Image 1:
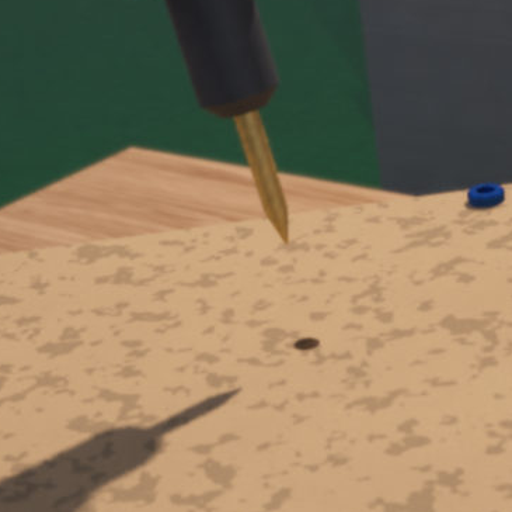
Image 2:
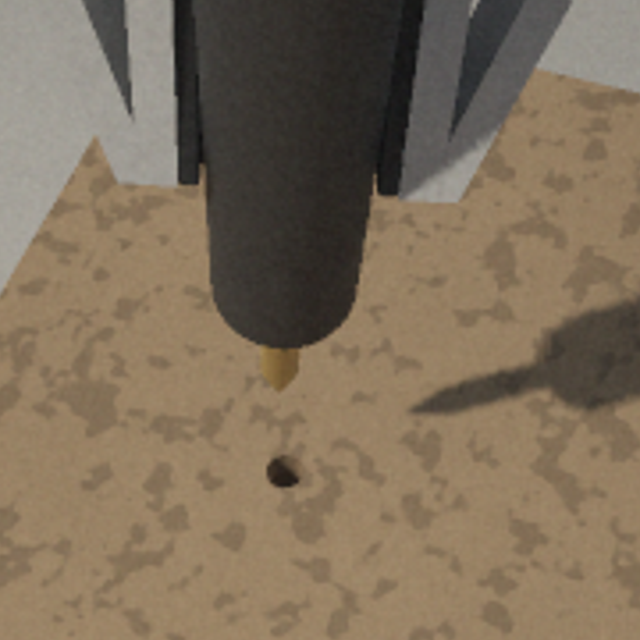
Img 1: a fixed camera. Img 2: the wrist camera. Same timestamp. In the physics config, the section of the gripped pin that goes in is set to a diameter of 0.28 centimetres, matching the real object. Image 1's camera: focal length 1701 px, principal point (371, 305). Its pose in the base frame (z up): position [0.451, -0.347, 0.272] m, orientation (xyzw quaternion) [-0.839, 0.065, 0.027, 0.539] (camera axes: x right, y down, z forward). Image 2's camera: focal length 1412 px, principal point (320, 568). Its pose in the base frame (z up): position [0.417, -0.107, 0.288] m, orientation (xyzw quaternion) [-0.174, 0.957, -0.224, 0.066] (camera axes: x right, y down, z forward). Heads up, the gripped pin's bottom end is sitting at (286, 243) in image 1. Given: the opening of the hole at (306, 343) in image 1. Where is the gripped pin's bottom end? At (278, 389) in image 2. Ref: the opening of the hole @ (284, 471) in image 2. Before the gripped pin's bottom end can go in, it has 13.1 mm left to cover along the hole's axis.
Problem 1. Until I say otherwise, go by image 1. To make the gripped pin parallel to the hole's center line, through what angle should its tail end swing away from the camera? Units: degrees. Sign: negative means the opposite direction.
-9.1
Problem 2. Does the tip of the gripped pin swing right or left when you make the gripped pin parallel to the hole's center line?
left
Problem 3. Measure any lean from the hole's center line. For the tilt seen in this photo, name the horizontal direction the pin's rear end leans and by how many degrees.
Left, 9.0°
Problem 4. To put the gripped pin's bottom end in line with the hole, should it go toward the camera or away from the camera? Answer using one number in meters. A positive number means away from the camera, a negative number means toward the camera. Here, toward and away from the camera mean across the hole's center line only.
0.000
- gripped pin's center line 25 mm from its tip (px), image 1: (221, 37)
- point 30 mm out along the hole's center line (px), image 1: (271, 106)
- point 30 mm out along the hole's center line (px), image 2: (253, 243)
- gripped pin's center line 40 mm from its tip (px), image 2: (294, 84)
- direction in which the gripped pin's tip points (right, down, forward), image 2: [-0.05, 0.26, 0.96]
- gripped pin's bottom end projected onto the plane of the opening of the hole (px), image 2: (290, 475)
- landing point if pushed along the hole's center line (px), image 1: (301, 343)
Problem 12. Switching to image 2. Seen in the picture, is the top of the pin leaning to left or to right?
right
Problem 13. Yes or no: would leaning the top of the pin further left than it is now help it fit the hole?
yes
